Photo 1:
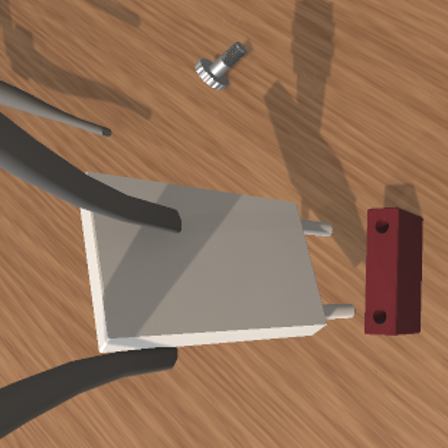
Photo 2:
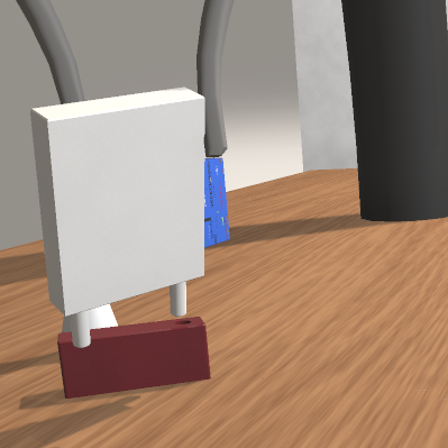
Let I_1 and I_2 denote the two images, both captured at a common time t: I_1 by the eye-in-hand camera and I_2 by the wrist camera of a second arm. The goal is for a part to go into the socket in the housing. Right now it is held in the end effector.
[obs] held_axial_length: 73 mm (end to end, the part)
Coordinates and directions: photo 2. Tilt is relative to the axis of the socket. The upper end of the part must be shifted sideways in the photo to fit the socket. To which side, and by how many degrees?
Left, 3°

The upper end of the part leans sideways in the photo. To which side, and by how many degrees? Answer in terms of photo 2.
Right, 3°

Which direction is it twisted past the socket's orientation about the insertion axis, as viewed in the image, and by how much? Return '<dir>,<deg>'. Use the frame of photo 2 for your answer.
counterclockwise,24

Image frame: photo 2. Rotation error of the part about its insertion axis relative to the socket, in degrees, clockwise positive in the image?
-24

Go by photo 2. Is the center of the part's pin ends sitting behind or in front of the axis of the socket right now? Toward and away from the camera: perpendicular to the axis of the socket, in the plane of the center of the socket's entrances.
in front

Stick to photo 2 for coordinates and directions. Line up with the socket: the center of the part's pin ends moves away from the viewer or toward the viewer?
away

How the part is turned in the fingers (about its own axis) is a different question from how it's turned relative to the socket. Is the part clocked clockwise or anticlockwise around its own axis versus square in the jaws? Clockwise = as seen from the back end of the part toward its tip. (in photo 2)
anticlockwise

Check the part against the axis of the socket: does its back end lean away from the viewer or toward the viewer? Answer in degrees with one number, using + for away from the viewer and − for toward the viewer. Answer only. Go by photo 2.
-19

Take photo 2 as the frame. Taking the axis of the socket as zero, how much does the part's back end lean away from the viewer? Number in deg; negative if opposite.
-19
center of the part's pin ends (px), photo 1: (340, 269)
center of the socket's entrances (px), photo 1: (380, 271)
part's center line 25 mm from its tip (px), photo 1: (275, 266)
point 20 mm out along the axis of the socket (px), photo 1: (347, 266)
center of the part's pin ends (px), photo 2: (131, 328)
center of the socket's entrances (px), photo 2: (131, 328)
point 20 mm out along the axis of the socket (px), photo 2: (125, 269)
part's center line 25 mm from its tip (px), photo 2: (128, 258)
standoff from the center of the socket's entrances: 3.6 mm
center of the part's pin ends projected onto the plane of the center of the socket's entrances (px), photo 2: (133, 339)
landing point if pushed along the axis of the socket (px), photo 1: (346, 270)
